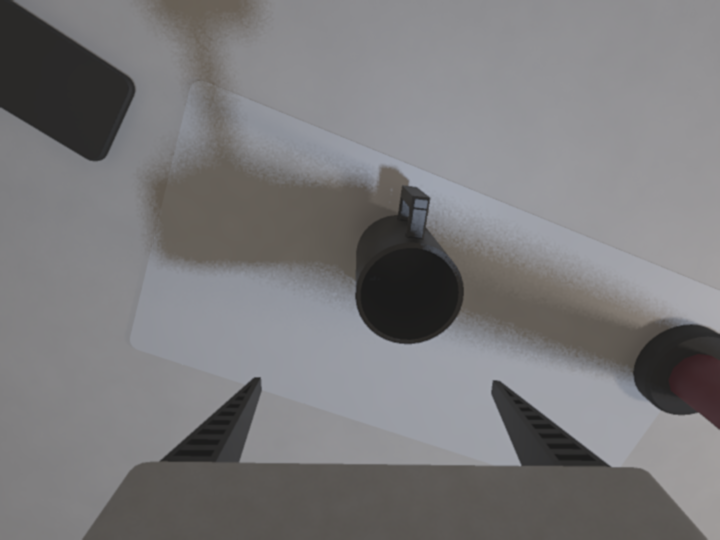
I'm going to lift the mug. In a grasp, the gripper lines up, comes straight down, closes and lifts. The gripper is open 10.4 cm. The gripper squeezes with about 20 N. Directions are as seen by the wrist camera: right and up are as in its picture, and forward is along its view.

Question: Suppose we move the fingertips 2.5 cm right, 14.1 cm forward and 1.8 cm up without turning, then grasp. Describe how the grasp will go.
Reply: It slips out as the fingers close.

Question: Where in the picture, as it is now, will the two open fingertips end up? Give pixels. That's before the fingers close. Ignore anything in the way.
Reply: (335, 311) and (465, 313)

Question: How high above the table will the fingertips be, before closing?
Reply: 5.3 cm

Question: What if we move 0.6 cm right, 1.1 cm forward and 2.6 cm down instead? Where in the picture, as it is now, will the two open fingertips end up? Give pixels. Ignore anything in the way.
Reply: (279, 431) and (496, 434)

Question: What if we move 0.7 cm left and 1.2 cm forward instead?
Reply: (252, 376) and (468, 379)

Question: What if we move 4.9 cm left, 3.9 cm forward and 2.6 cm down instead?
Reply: (189, 412) and (379, 414)

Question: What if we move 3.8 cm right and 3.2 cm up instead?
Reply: (346, 313) and (576, 316)

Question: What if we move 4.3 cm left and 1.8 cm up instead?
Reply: (165, 344) and (396, 347)

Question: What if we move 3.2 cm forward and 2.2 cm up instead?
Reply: (276, 325) and (472, 328)

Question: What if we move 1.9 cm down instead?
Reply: (261, 426) and (491, 429)

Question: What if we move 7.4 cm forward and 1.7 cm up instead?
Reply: (289, 323) and (453, 326)
